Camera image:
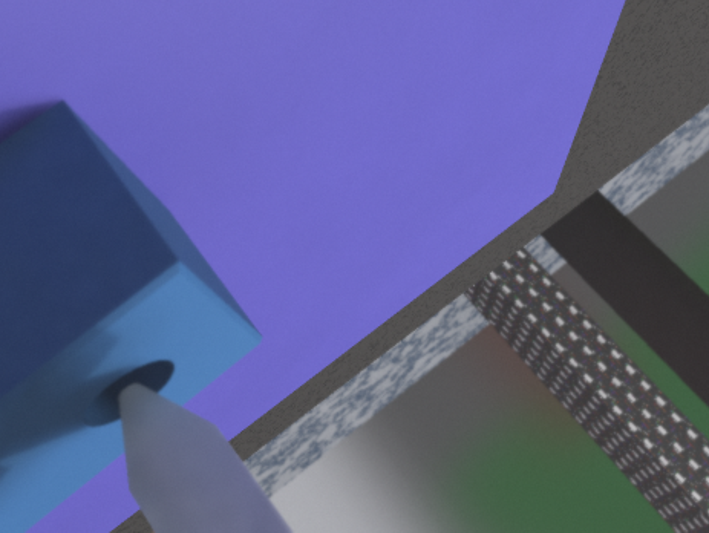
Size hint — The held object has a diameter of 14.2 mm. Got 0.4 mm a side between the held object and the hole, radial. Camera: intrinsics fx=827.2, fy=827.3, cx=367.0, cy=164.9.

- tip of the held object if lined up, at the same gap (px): (131, 395)
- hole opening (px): (130, 393)

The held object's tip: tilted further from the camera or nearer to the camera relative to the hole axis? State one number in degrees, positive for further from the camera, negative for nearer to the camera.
6

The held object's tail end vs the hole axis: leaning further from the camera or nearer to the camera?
nearer
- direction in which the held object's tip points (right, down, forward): [-0.63, -0.61, 0.48]
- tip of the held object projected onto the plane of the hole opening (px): (128, 390)

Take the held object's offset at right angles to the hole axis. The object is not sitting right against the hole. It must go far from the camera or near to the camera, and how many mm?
Far from the camera, by 1.5 mm.
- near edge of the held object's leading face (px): (126, 387)
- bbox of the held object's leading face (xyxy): [118, 383, 140, 400]
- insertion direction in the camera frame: [-0.61, -0.68, 0.40]
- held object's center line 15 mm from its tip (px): (183, 472)
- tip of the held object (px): (129, 392)
